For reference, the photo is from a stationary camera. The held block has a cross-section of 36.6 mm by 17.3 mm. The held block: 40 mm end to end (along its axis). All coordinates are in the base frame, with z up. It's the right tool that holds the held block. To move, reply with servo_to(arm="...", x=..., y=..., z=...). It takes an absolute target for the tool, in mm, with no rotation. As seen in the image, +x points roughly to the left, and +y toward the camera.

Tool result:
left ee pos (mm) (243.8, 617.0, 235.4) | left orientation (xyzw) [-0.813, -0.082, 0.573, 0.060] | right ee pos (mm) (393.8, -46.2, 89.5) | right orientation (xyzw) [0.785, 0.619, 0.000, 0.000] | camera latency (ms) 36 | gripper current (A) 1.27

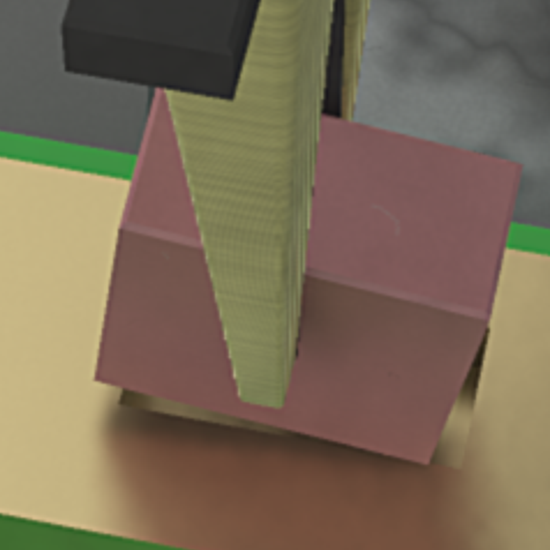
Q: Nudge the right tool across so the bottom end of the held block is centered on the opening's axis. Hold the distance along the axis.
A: servo_to(arm="right", x=390.7, y=-46.7, z=89.5)

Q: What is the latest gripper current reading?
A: 1.27 A
